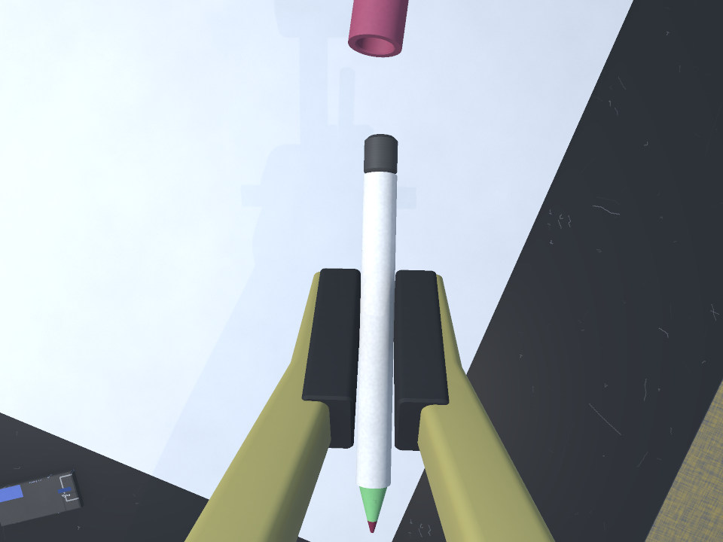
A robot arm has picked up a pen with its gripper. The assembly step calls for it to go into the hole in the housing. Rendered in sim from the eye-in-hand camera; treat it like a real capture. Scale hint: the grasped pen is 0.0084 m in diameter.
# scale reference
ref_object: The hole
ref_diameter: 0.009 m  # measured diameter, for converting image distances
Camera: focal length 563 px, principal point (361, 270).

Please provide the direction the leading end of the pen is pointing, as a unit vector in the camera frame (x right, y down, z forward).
[0.02, -1.00, 0.06]

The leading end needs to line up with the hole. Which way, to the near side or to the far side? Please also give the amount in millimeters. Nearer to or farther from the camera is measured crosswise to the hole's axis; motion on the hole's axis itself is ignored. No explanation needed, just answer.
Near side, 7.1 mm

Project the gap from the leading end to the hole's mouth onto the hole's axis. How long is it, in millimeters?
19.8 mm

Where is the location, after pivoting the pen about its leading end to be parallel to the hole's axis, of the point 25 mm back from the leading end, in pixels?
(367, 236)

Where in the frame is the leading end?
(381, 137)

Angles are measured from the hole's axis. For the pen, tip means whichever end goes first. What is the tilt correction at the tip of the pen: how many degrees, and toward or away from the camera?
4° toward the camera

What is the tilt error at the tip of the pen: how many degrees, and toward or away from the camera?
4° away from the camera

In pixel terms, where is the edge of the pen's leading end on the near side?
(381, 134)

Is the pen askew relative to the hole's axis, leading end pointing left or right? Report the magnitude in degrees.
Left, 6°

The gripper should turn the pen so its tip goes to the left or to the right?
So the tip goes to the right.

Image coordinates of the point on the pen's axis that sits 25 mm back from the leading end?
(378, 236)

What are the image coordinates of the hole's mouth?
(374, 46)

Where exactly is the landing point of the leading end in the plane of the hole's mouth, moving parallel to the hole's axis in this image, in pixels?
(391, 60)

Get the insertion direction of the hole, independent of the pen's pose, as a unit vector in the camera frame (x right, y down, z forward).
[0.14, -0.99, 0.00]

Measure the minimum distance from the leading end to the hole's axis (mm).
8.5 mm
